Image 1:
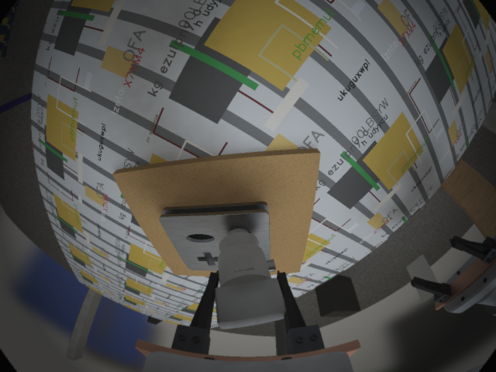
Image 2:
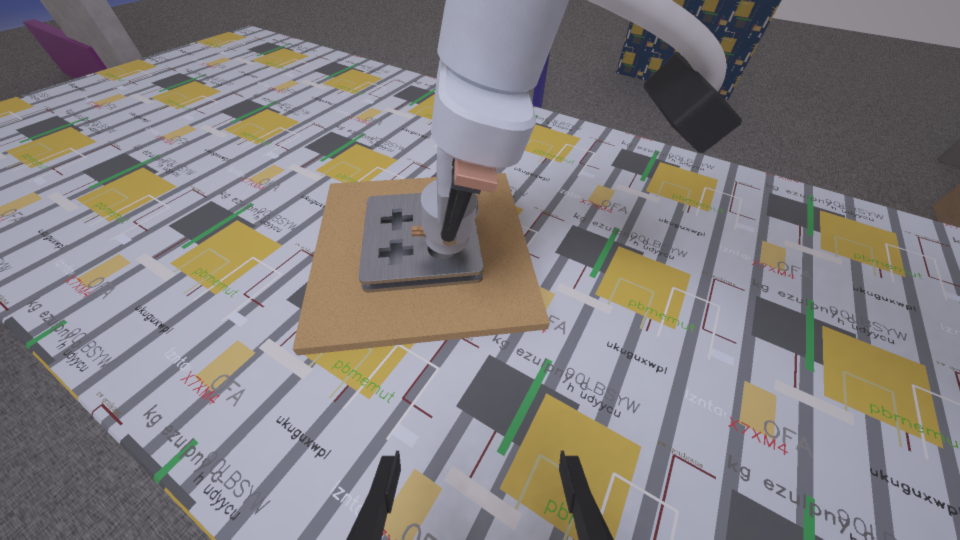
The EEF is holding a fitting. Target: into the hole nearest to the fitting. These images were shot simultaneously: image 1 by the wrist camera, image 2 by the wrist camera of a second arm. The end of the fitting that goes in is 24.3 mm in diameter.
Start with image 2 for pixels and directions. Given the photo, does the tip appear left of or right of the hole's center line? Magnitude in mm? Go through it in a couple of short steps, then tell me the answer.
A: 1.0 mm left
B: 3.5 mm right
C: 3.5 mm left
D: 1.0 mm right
Tip at x=446, y=243, hole at x=442, y=247
Gap along the axis ≈ 3.7 mm
Pushed straight in, it lands at x=446, y=246
Its miss has a component of 4.3 px right
Scale that way ≈ 1.23 px/mm
Offset = 4.3 / 1.23 = 3.5 mm
=> B
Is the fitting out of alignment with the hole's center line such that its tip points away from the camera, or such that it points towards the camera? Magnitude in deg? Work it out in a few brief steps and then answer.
Tip at x=446, y=243
50 mm back along its center line: x=448, y=201
If it were straight, that would be at x=443, y=193
The difference has a component of 7.9 px towards the camera
At about 0.91 px/mm, that's 7.9 / 0.91 = 8.7 mm
Its rear end leans asin(8.7 / 50) = 10° that way, so its tip points away from the camera
=> 10° away
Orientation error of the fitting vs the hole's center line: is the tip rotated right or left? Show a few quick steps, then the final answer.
Tip at x=446, y=243
50 mm back along its center line: x=448, y=201
If it were straight, that would be at x=443, y=193
The difference has a component of 5.2 px right
At about 1.44 px/mm, that's 5.2 / 1.44 = 3.6 mm
Its rear end leans asin(3.6 / 50) = 4° that way, so its tip points left
=> Left
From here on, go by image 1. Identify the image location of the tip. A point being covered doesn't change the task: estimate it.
x=237, y=238
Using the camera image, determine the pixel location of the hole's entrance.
x=239, y=237
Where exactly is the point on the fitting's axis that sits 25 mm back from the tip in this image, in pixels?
x=241, y=259
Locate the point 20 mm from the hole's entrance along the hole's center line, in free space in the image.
x=238, y=254
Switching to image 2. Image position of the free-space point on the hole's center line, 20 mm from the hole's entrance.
x=441, y=229
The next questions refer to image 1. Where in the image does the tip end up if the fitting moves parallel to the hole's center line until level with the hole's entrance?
x=237, y=235
